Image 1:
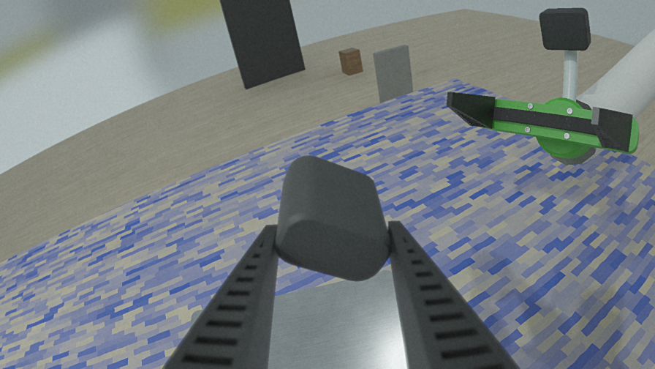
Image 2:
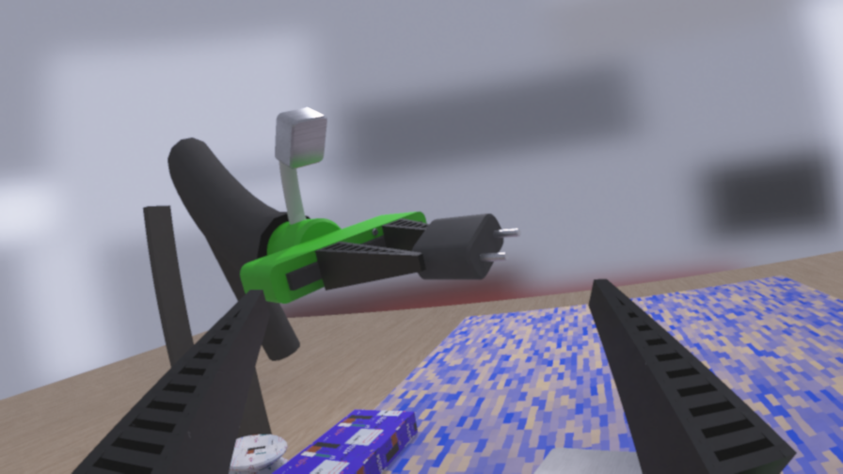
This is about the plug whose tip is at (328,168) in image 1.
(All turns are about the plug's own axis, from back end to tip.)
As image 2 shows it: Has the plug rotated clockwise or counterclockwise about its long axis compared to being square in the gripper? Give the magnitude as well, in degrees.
25° counterclockwise
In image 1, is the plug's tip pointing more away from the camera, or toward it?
away
